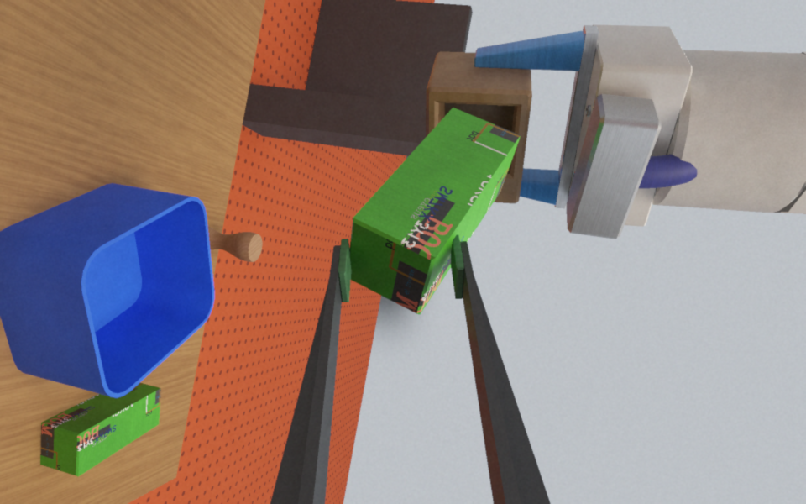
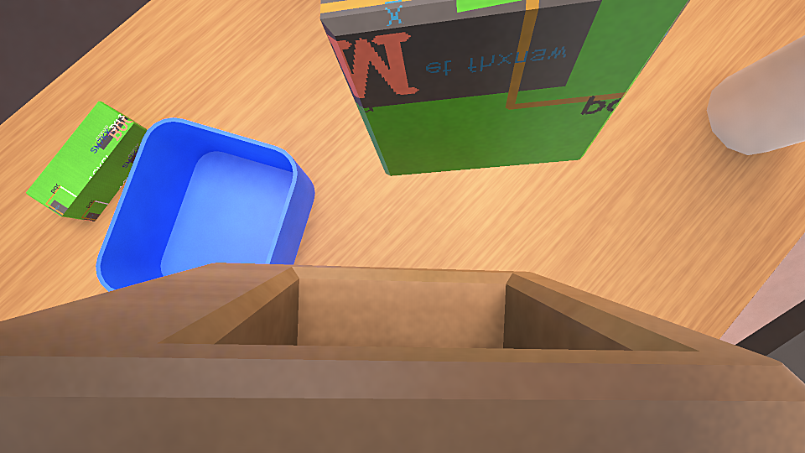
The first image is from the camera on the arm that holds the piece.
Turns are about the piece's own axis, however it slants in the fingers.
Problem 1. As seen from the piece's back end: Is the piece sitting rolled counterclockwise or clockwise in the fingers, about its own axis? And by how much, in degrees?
clockwise, 10.6 deg

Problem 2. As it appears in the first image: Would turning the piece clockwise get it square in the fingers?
no

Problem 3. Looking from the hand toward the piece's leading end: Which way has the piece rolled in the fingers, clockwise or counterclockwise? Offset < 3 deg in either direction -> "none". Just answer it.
clockwise

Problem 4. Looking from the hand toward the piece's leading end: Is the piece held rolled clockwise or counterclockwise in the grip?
clockwise

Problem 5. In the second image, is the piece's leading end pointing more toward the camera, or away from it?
toward
